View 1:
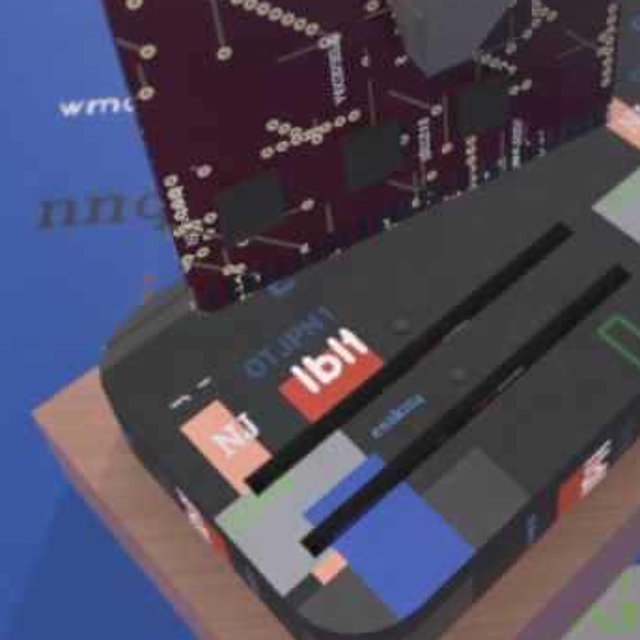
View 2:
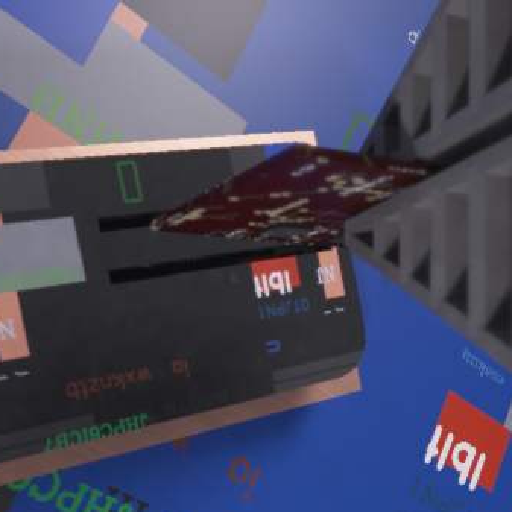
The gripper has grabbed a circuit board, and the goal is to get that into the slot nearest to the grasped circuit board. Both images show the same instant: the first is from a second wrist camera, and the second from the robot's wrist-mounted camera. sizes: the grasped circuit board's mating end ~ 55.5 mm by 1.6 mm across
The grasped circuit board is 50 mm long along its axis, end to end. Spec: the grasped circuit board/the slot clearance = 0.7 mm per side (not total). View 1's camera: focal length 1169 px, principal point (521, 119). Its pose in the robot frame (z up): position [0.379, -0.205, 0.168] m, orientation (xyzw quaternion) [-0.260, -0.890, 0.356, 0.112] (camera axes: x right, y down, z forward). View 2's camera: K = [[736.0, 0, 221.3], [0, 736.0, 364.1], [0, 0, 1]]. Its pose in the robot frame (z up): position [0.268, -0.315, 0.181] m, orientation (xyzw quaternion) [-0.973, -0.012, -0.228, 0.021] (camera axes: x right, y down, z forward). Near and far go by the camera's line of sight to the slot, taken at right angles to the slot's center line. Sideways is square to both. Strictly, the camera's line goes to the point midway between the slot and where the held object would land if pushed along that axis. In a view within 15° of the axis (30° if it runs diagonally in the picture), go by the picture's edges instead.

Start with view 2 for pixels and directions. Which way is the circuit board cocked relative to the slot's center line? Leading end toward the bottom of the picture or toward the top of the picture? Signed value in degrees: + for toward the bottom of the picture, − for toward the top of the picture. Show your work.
Leading end at (287, 239)
10 mm back along its center line: (315, 230)
If it were straight, that would be at (316, 228)
The difference has a component of 1.2 px toward the bottom of the picture
At about 5.64 px/mm, that's 1.2 / 5.64 = 0.2 mm
Its tail end leans asin(0.2 / 10) = 1° that way, so its leading end points toward the top of the picture
Answer: -1

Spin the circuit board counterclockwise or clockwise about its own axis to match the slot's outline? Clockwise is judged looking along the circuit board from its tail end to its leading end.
Counterclockwise

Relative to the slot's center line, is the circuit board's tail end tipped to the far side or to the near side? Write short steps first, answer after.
Leading end at (287, 239)
10 mm back along its center line: (315, 230)
If it were straight, that would be at (316, 228)
The difference has a component of 1.5 px to the near side
At about 4.61 px/mm, that's 1.5 / 4.61 = 0.3 mm
Its tail end leans asin(0.3 / 10) = 2° that way, so its leading end points to the far side
Answer: Near side

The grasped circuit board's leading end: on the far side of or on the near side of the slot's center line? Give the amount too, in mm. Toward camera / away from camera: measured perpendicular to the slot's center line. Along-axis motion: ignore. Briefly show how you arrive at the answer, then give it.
View 2: leading end at (287, 239), slot at (228, 259)
View 1: leading end at (418, 209), slot at (423, 345)
Let g be the gap along the axis, d the offset away from view 2's camera, and s the offset downward in view 2
s ≈ 0.2 mm
In view 2 it looks 11.8 mm out along the axis: 0.48 g + 0.88 d = 11.8
In view 1 it looks 15.7 mm out along the axis: 0.55 g - 0.63 d + 0.56 s = 15.7
Solving: g = 26.9 mm, d = -1.3 mm
Answer: Near side, 1.3 mm
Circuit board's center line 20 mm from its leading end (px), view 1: (409, 83)
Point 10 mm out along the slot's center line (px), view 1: (419, 302)
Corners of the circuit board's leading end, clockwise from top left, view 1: (199, 307), (597, 118), (605, 125), (205, 317)
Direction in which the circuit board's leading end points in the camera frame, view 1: [-0.01, 0.72, 0.69]
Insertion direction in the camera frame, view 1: [-0.01, 0.69, 0.72]
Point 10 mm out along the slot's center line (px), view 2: (250, 251)
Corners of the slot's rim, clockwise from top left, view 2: (107, 269), (330, 237), (332, 250), (110, 284)
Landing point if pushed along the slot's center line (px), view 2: (224, 261)
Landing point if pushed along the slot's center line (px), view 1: (428, 338)
